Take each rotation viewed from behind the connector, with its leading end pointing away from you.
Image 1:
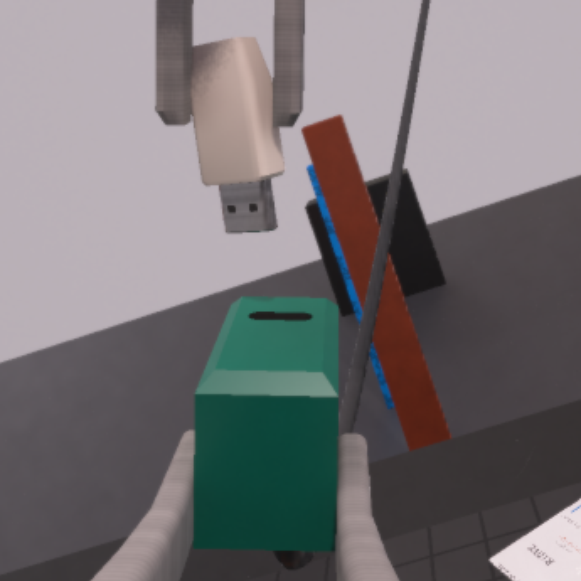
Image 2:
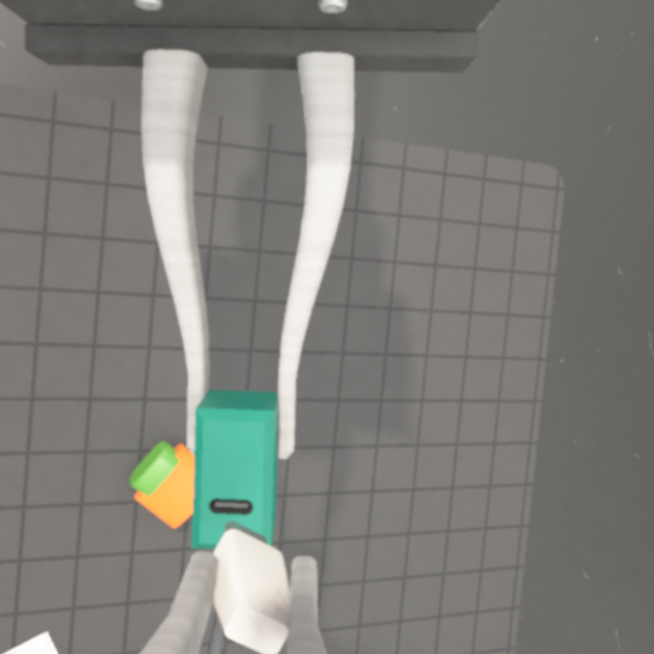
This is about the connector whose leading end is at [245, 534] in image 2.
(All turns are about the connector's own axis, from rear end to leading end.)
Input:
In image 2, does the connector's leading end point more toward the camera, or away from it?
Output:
Away
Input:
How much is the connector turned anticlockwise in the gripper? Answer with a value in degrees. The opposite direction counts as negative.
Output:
-29.0
